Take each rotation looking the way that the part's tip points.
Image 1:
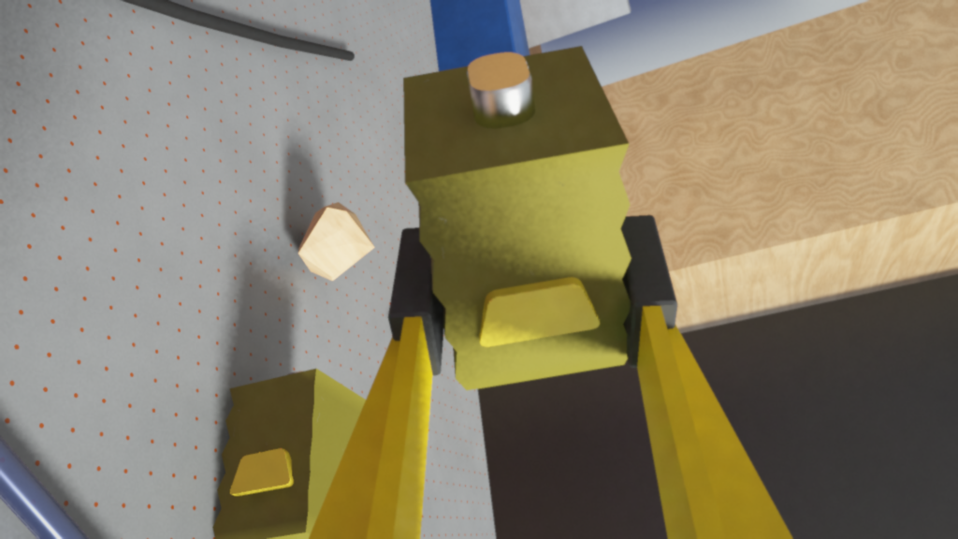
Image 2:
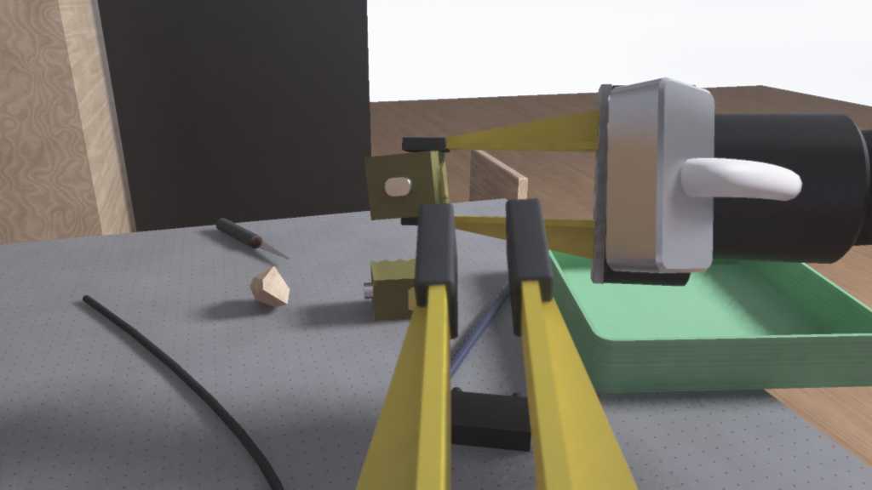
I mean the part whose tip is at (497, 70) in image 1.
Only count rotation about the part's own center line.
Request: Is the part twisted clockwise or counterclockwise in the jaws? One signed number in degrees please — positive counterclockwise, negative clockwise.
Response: -6

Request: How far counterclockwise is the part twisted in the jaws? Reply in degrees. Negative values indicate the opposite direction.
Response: -6
